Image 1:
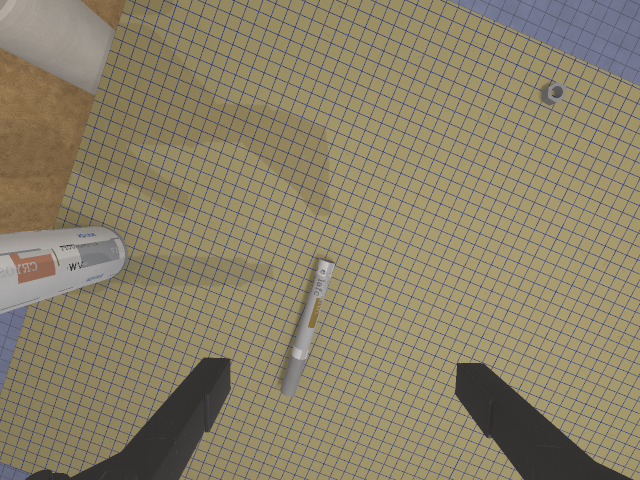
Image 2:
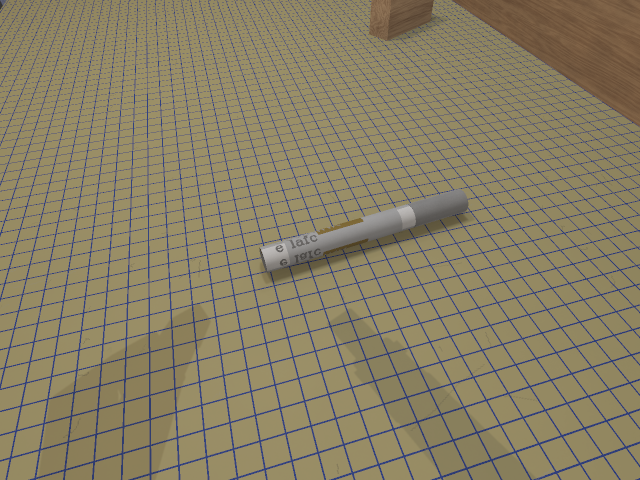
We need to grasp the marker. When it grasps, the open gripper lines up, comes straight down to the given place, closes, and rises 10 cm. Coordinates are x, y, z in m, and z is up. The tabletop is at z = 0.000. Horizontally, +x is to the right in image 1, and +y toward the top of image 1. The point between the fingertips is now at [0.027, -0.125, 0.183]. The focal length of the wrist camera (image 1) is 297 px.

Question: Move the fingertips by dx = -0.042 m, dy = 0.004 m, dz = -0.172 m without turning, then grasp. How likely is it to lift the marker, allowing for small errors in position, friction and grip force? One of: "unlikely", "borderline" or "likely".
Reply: borderline

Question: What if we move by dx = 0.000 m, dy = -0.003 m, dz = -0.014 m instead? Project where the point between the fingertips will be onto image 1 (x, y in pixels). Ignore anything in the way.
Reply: [340, 363]

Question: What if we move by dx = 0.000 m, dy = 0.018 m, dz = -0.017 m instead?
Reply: [340, 316]
